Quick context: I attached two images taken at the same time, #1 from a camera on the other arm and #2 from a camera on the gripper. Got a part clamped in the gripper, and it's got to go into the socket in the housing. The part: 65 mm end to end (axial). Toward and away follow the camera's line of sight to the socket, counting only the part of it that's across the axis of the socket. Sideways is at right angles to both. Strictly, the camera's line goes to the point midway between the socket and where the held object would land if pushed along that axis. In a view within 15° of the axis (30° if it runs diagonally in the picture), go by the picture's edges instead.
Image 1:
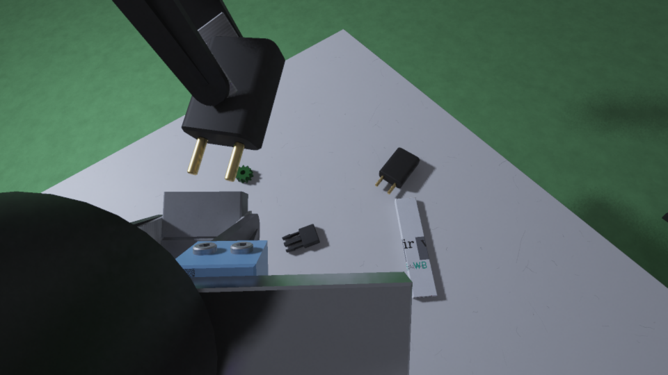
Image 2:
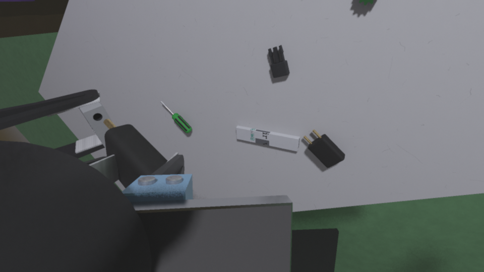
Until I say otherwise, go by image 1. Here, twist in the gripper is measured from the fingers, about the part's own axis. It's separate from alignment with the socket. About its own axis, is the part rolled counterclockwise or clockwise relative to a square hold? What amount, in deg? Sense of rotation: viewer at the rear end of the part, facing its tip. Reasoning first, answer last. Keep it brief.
Across its tip, its midline runs from (187, 173) to (233, 181)
Square in the fingers, that would run from (183, 171) to (236, 183)
So it's rolled about 17° clockwise
Final answer: Clockwise, 17 degrees
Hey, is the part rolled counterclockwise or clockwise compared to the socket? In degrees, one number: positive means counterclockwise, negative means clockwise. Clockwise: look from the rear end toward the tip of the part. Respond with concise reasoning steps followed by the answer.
Across its tip, its midline runs from (187, 173) to (233, 181)
Matched to the socket, that would run from (183, 171) to (236, 183)
So it's rolled about 16° clockwise
Final answer: -16
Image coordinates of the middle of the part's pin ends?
(210, 177)
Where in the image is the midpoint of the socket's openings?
(208, 193)
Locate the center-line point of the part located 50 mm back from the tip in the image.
(240, 76)
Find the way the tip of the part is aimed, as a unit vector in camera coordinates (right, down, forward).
[-0.21, 0.96, -0.19]
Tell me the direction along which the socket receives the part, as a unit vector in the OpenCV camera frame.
[0.01, 0.99, -0.11]
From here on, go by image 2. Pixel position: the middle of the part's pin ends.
(107, 132)
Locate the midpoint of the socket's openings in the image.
(104, 127)
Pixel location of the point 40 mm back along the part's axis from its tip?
(137, 166)
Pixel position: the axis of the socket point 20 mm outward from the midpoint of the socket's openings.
(113, 139)
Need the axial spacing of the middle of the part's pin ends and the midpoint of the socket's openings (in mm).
6.9 mm
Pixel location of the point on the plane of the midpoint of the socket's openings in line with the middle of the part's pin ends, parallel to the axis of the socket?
(104, 128)
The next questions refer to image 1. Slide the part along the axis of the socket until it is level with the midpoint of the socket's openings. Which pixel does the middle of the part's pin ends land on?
(209, 193)
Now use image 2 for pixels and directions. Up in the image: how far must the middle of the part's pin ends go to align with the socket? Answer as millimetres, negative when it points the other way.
0.5
